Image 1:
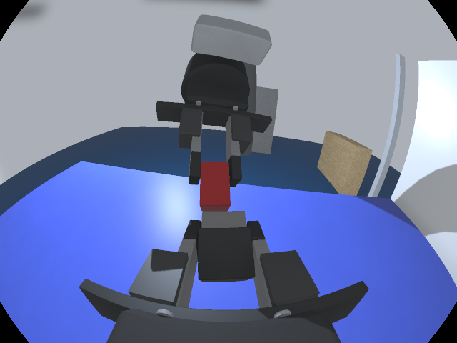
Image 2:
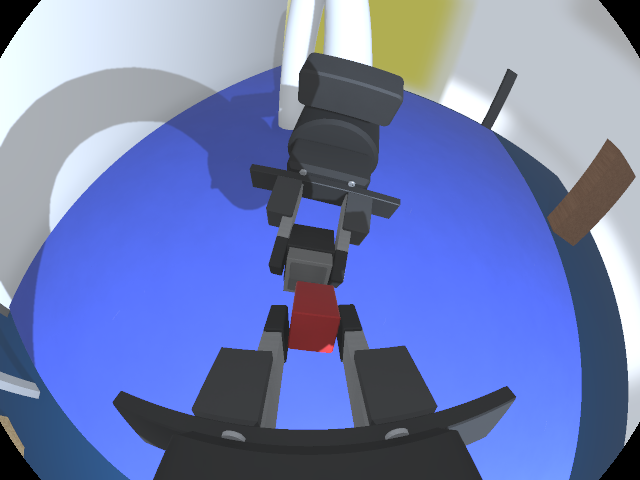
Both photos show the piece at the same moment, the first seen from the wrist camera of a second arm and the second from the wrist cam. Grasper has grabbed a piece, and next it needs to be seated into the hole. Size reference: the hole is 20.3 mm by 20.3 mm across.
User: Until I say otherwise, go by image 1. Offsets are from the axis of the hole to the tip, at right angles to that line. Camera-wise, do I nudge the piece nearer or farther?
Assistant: nearer
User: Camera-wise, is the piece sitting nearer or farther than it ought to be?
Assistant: farther
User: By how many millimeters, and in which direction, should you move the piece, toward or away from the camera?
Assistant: 4.7 mm toward the camera
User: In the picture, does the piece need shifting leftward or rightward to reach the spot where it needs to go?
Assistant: It needs shifting rightward.
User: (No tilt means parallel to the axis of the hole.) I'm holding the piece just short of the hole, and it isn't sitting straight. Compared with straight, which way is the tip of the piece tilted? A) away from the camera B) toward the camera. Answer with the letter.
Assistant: A
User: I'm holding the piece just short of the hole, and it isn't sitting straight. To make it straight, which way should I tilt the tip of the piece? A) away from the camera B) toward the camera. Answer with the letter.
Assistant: B
